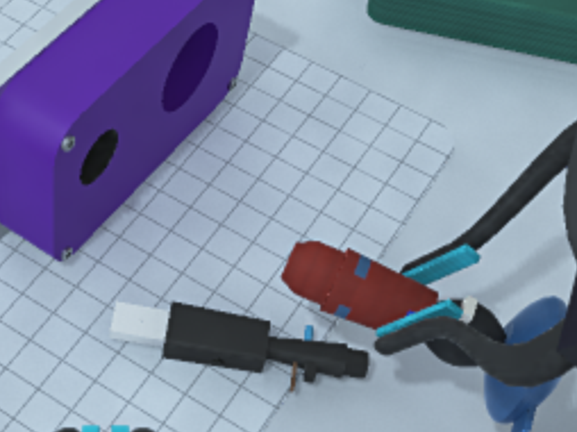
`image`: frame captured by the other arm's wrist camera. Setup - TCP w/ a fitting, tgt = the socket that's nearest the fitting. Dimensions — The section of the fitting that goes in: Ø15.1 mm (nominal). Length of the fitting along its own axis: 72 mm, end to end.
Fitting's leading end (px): (287, 260)
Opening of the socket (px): (99, 157)
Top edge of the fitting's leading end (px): (295, 242)
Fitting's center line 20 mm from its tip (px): (360, 290)
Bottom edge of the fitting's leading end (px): (280, 277)
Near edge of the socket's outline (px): (89, 151)
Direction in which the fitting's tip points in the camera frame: [-0.91, -0.40, 0.14]
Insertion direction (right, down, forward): [-0.79, -0.53, 0.30]
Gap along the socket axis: 62 mm
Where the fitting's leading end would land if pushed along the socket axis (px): (100, 147)
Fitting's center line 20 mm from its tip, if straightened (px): (354, 300)
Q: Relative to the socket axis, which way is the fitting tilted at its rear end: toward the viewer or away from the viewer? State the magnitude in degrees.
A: 11° away
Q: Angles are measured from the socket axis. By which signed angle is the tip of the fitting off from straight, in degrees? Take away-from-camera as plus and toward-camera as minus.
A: -11°
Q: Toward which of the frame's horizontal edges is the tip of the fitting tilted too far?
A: Toward the bottom edge
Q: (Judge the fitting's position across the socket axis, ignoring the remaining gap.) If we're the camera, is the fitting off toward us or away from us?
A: toward us
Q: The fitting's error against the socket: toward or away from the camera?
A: Toward
